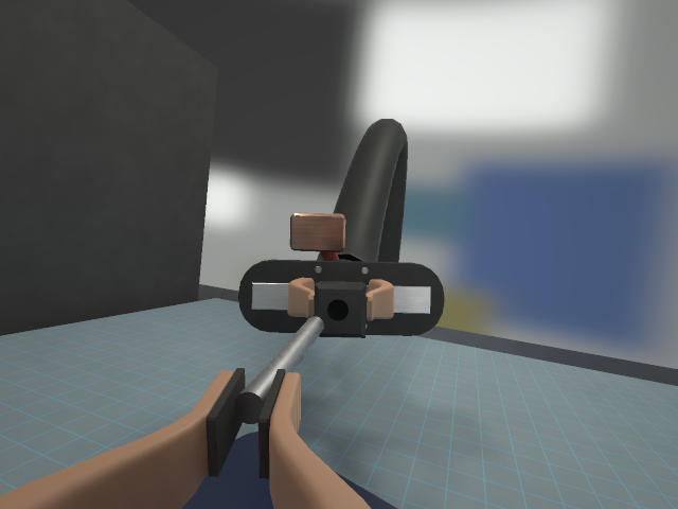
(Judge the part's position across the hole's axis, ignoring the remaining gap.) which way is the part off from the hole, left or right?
left
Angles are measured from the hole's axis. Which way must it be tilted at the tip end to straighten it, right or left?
left
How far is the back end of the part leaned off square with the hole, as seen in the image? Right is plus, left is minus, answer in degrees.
-7.3°
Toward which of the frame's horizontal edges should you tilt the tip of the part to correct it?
Toward the bottom edge
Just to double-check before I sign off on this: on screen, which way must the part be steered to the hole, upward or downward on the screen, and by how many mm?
Upward, 4 mm
